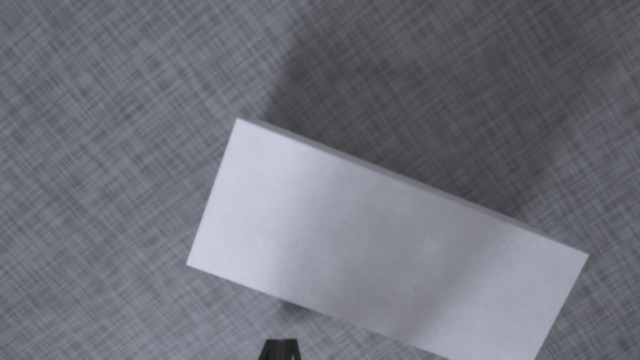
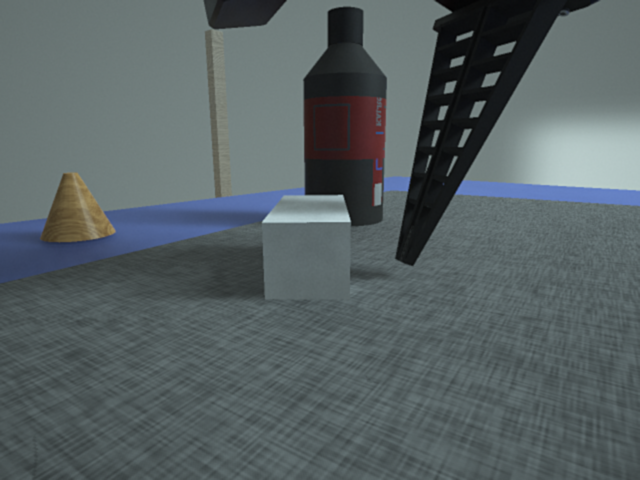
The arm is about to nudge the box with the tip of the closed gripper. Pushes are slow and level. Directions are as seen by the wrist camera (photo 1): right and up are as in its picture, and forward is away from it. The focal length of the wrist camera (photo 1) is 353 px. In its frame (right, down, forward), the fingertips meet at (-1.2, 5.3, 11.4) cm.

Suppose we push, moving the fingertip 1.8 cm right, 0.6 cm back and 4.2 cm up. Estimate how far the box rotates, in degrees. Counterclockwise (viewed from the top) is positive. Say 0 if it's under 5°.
-19
